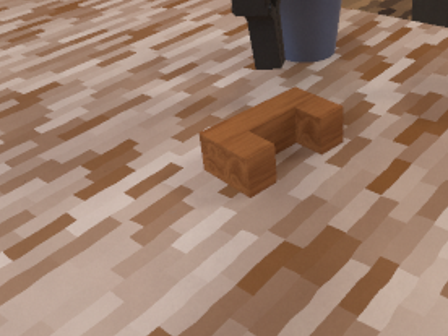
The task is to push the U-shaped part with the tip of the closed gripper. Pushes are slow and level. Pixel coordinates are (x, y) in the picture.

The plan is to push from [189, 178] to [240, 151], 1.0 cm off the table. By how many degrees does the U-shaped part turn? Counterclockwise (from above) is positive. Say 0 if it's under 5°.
0
